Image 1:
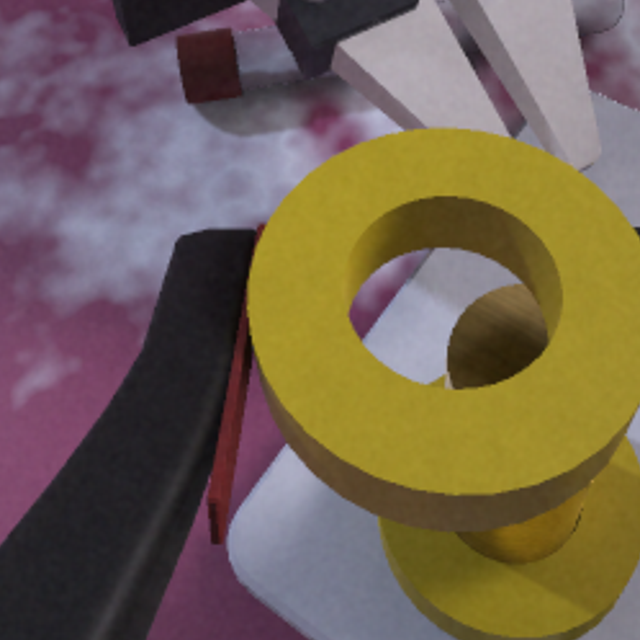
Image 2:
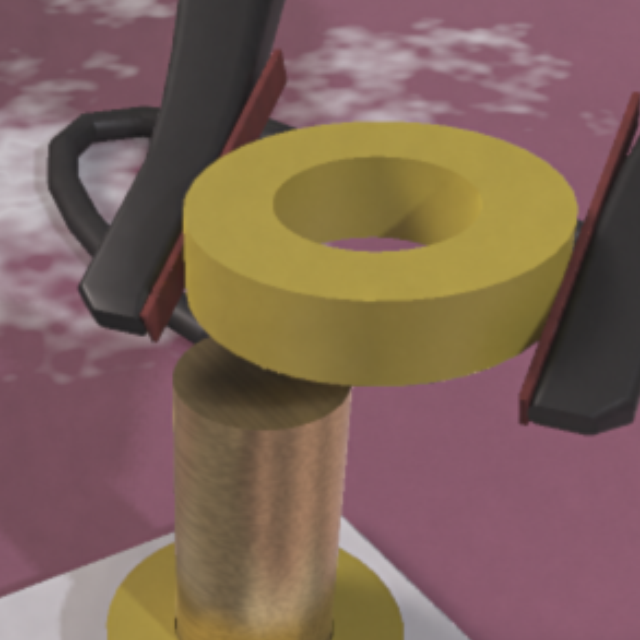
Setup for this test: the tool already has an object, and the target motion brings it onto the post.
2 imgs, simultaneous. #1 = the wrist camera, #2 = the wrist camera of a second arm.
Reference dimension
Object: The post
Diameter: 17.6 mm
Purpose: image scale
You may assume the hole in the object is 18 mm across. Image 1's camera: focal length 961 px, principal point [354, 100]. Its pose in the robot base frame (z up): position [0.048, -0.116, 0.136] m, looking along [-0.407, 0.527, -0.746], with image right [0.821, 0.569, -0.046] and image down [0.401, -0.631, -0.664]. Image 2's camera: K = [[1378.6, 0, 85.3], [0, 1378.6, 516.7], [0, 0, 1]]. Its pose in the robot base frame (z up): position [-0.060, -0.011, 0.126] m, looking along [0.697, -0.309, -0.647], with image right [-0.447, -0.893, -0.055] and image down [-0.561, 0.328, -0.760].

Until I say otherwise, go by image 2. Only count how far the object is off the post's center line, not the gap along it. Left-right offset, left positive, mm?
-9.7 mm

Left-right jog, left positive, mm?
9.7 mm

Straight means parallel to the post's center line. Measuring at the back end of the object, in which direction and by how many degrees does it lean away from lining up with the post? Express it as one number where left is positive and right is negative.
+1.6°

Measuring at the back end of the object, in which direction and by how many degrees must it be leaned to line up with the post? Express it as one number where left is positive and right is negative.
-1.6°

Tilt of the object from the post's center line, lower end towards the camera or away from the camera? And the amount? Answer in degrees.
towards, 0.8°

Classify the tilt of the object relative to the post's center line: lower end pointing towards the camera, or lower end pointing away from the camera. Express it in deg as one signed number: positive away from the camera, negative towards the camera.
-0.8

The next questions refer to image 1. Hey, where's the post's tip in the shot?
[535, 361]

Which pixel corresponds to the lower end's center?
[446, 334]

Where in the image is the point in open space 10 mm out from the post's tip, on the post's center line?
[546, 310]

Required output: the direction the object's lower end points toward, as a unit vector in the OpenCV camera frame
[0.01, 0.66, 0.75]

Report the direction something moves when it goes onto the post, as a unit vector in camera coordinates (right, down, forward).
[0.05, 0.66, 0.75]

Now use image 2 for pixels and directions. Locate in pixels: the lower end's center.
[371, 284]

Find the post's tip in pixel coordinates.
[261, 376]

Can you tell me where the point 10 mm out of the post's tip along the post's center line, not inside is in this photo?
[264, 288]

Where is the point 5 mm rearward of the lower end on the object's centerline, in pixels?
[373, 235]

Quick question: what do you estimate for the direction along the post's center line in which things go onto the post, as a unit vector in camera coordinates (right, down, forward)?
[0.06, 0.76, 0.65]

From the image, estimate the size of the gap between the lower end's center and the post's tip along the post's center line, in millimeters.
11.0 mm

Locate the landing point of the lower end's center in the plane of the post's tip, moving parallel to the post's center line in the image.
[362, 384]

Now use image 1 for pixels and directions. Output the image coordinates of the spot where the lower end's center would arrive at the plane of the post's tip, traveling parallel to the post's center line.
[443, 389]

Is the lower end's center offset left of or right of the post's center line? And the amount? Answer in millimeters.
left, 8.5 mm

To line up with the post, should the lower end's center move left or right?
right
